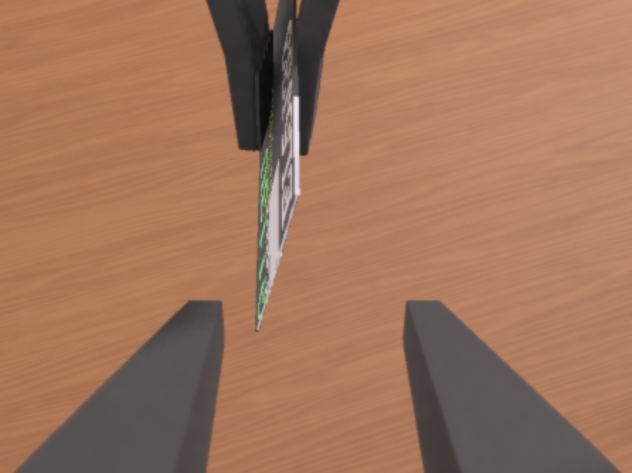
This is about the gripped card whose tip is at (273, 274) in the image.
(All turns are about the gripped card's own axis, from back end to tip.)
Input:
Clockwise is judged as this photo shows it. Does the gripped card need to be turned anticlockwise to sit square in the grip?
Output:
yes

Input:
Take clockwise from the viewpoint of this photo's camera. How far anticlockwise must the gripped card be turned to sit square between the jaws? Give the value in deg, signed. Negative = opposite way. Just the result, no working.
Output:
11

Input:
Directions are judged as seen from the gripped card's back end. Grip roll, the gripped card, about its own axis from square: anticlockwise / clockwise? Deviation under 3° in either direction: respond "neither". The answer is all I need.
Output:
anticlockwise
